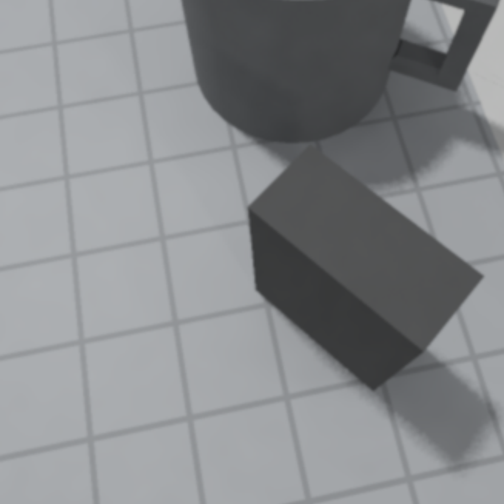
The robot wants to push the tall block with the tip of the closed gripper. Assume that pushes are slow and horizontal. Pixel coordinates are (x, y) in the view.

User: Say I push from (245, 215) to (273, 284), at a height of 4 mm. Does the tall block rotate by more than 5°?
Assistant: Yes
